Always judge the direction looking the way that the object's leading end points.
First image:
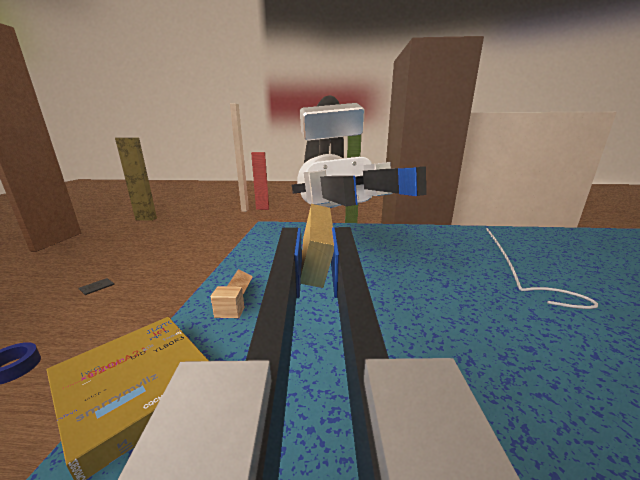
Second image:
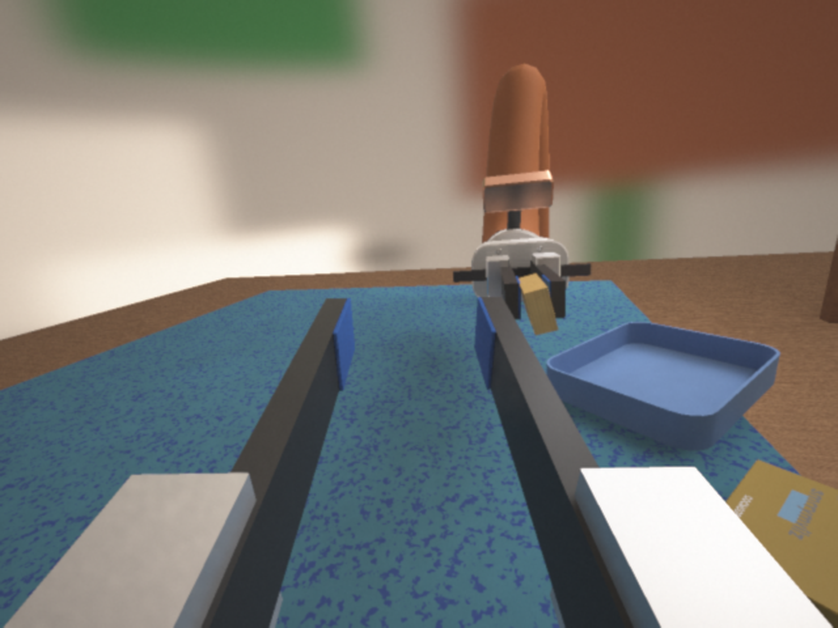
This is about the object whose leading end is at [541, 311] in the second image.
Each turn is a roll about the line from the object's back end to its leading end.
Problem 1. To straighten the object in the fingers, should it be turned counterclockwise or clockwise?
Counterclockwise
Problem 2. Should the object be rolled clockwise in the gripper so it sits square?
No
